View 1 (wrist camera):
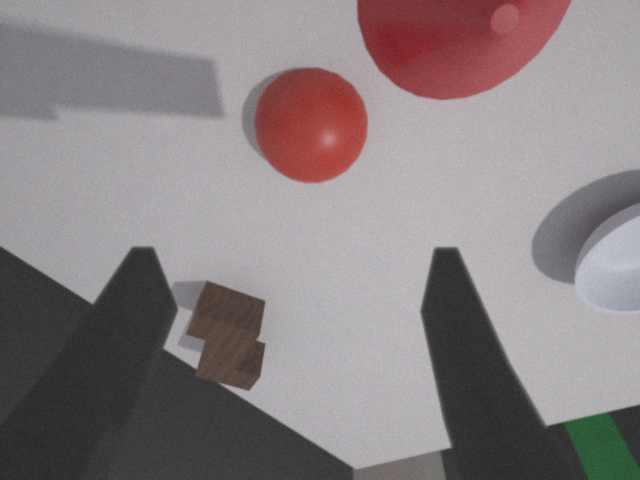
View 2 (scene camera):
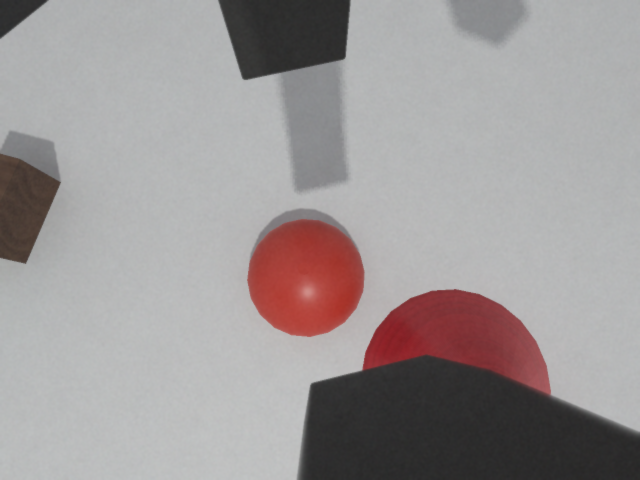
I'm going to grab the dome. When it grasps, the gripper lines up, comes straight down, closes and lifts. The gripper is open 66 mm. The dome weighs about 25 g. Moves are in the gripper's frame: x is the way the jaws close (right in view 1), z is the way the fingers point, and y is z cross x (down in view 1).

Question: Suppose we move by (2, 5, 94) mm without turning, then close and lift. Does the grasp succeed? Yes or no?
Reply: No
